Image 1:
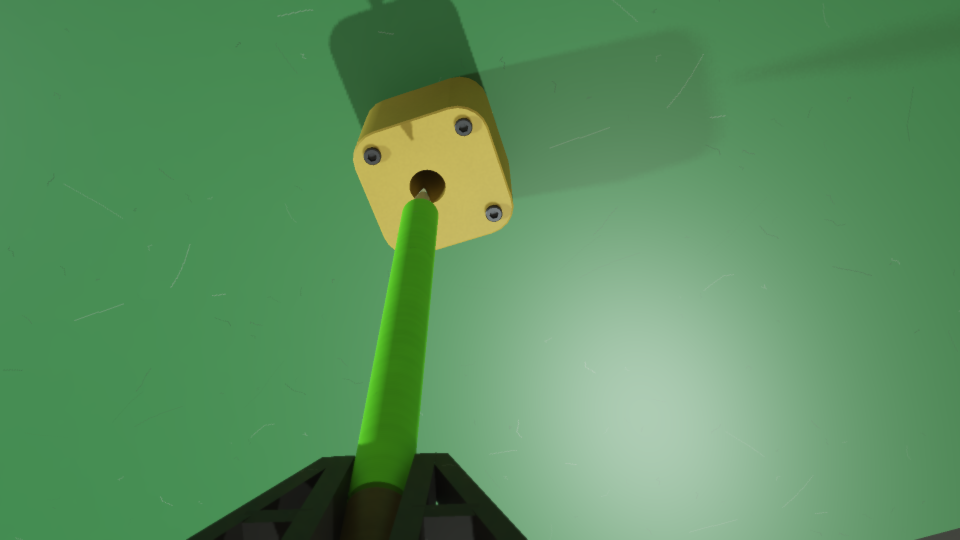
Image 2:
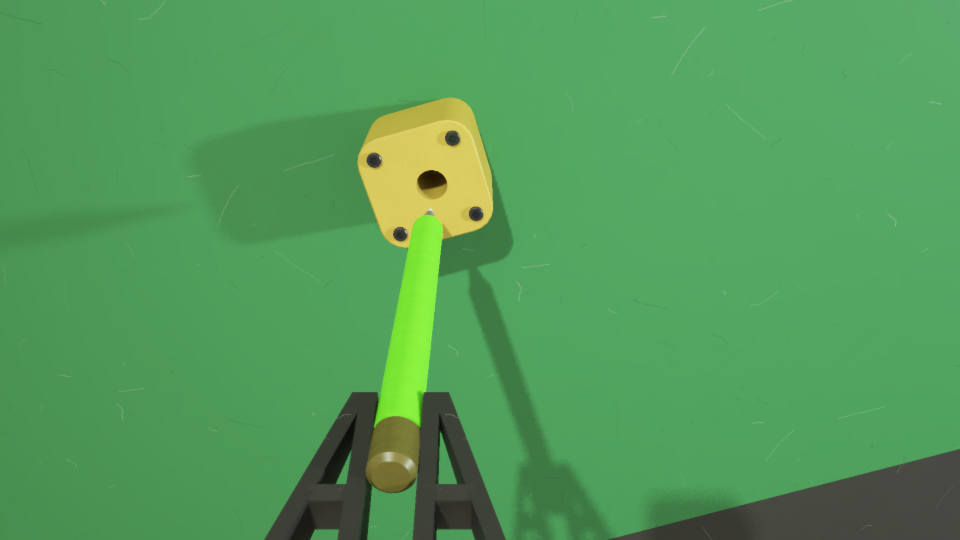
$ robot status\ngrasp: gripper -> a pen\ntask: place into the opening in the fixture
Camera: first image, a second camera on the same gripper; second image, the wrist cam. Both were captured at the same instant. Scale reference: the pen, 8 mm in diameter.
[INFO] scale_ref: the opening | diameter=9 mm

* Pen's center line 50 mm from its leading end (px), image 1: (409, 294)
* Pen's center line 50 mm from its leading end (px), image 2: (418, 288)
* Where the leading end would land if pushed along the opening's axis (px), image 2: (432, 196)

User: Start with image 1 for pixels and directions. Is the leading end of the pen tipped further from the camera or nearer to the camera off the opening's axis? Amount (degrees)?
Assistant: 0°

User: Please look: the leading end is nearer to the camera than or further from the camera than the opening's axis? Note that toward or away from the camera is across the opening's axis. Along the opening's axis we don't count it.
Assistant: Nearer

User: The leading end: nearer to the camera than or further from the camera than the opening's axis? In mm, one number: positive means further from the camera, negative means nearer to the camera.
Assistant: -3.4
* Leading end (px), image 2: (430, 209)
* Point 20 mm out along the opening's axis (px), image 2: (427, 209)
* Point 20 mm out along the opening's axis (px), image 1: (423, 219)
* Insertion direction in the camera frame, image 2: [0.00, -0.42, 0.91]
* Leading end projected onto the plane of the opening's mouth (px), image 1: (426, 173)
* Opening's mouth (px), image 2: (431, 184)

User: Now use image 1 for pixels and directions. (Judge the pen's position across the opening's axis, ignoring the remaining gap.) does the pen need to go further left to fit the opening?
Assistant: no

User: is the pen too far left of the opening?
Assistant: yes
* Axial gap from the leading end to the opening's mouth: 10.8 mm
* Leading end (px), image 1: (423, 190)
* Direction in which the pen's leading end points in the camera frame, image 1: [-0.01, -0.46, 0.89]
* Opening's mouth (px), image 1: (427, 186)
